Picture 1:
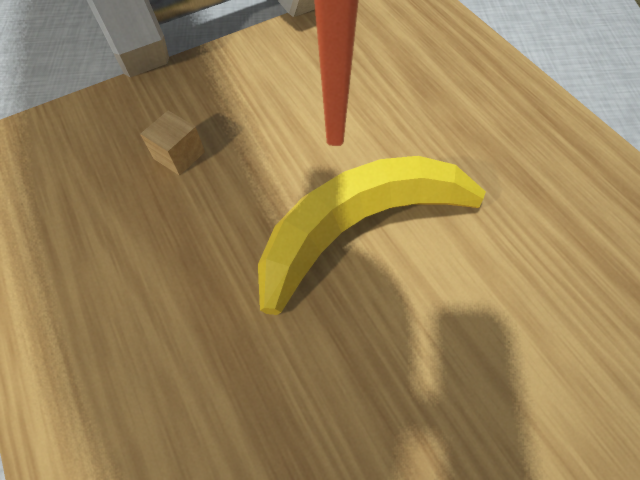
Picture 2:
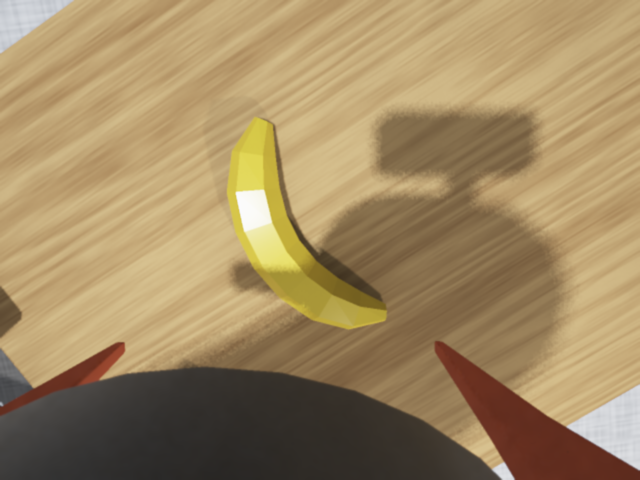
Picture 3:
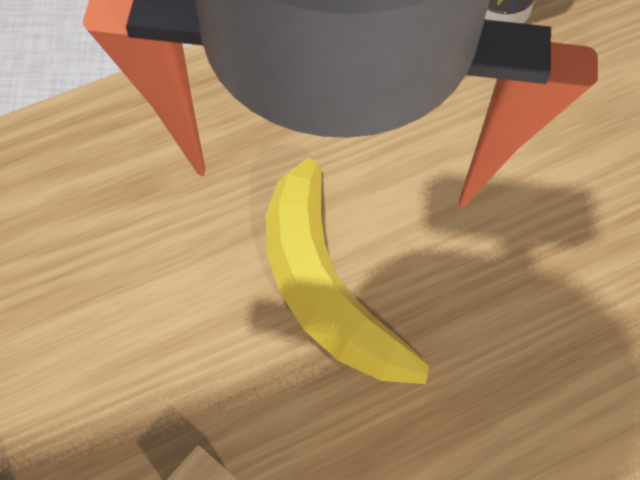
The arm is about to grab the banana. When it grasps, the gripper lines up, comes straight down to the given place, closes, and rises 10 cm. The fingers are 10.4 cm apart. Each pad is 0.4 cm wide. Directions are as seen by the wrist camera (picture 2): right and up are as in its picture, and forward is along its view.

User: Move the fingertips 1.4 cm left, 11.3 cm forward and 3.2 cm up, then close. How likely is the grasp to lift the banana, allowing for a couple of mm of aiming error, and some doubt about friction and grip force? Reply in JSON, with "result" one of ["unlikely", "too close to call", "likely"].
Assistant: {"result": "too close to call"}

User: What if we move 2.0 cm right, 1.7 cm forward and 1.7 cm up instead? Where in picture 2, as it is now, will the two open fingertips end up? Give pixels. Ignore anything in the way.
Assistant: [197, 289] and [474, 289]

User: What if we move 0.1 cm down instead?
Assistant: [125, 349] and [434, 348]
